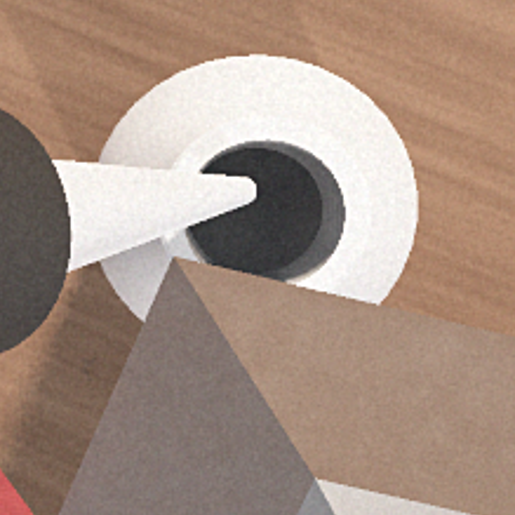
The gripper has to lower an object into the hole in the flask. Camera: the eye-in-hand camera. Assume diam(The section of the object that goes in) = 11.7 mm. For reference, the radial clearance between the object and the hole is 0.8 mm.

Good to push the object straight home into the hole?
Not yet. Tilt the object's tail end 32° to the right and 4° toward the top of the picture, pivoting on its tip. Shift the object 1.6 mm to the right and 2.1 mm toward the bottom of the picture. Then slide it straight in.
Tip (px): (244, 190)
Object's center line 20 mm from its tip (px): (110, 208)
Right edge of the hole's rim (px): (345, 215)
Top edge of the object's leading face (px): (244, 177)
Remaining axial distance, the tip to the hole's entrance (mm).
Unclear when looking along the axis: roughly 0 to 14 mm. A side view would help.
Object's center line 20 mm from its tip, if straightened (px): (248, 190)
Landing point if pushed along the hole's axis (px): (244, 190)
